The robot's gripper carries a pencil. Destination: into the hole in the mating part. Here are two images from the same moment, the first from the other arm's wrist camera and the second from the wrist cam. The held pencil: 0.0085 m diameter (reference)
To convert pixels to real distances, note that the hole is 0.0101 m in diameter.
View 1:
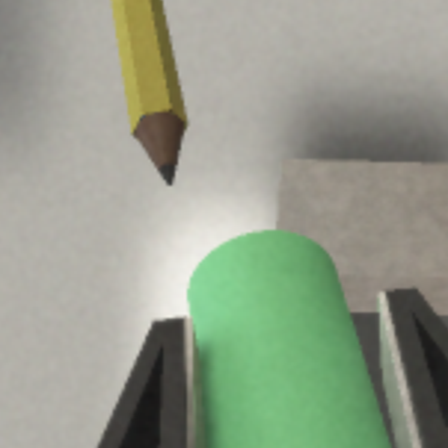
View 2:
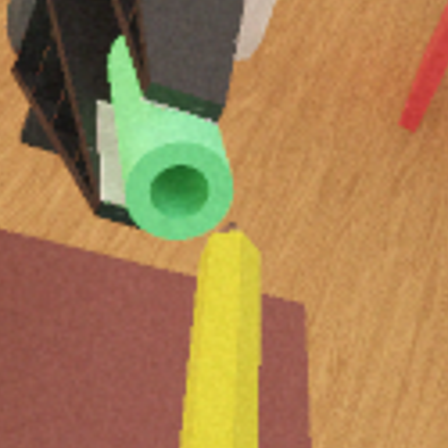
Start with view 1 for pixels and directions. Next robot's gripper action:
Swing the pencil's back end 10.0° away from the viewer, pivoting on its leading end. Shift the pencil 9.5 mm to the right and 1.8 mm toward the viewer. Then push it straight in.
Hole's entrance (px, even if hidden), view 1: x=262, y=289
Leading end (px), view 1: x=169, y=183
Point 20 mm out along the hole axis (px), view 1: x=241, y=190
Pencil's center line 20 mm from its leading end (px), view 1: x=153, y=91
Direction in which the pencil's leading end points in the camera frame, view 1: [0.21, 0.69, -0.70]
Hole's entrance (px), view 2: x=179, y=192
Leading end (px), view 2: x=231, y=224
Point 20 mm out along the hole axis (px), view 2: x=191, y=251
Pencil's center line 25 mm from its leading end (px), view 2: x=227, y=301
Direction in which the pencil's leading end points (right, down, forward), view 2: [0.06, -0.50, 0.86]
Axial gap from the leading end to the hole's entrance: 26.8 mm
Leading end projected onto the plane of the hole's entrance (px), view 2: x=210, y=145
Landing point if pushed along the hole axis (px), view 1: x=186, y=314
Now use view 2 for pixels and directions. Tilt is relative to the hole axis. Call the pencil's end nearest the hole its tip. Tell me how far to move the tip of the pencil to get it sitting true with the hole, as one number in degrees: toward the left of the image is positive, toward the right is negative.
7.4°
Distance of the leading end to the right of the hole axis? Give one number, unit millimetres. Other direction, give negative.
6.8
